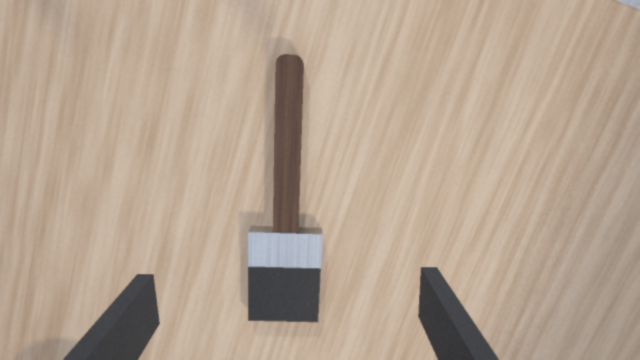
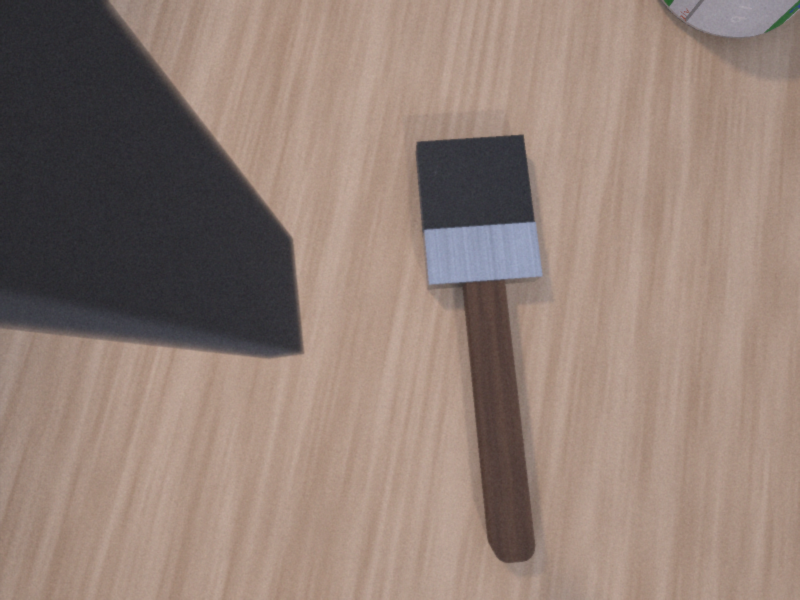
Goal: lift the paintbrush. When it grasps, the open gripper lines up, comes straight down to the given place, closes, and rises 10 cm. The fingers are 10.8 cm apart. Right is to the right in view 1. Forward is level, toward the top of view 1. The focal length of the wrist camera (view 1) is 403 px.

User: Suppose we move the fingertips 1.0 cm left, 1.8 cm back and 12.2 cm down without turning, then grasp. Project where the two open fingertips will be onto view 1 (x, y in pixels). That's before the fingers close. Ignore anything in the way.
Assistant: (208, 229) and (359, 226)

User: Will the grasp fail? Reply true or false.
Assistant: false

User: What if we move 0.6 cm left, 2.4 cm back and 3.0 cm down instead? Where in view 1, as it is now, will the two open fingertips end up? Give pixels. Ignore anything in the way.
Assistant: (171, 309) and (388, 303)

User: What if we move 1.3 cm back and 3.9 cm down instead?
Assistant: (187, 280) and (397, 275)
